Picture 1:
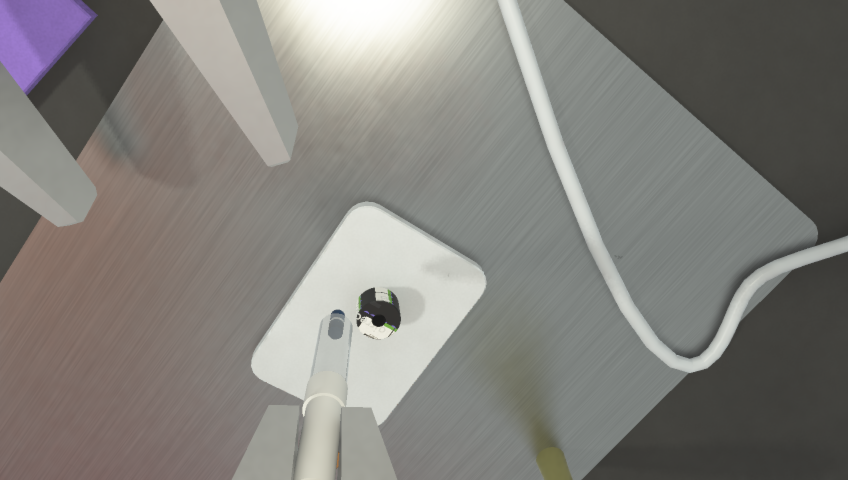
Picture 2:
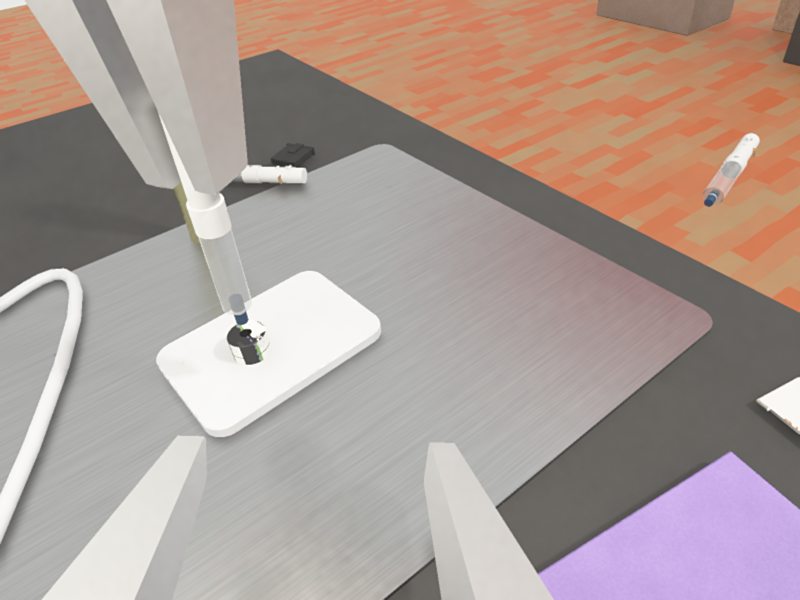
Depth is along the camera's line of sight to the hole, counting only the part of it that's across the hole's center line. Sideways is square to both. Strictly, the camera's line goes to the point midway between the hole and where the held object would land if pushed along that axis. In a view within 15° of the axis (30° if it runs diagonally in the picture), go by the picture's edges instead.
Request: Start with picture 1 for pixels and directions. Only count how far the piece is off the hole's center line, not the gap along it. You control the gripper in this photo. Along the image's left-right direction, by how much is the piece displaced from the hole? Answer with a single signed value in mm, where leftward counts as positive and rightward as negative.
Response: +13.1 mm
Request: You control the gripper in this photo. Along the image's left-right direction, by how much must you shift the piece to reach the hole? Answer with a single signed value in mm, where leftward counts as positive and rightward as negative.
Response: -13.1 mm
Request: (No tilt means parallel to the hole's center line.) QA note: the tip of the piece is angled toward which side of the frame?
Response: Right
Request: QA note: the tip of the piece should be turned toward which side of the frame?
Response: Left
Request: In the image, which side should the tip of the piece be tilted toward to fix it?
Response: Left
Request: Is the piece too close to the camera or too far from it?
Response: Too close
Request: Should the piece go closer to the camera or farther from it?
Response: Farther
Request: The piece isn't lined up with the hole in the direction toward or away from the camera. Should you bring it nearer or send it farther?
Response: Farther
